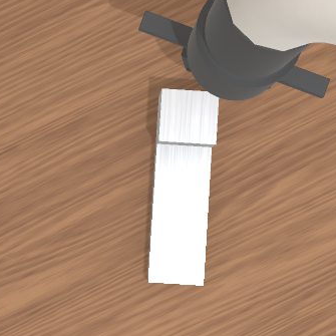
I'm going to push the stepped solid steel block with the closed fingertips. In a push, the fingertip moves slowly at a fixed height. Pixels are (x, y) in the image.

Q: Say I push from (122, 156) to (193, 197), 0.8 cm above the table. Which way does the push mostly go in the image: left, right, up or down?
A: right

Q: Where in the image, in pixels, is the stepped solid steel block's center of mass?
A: (182, 170)

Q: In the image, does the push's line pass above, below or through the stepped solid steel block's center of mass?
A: Below it

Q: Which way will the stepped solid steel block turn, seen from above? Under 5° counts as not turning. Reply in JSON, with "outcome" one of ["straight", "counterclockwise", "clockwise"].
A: {"outcome": "counterclockwise"}
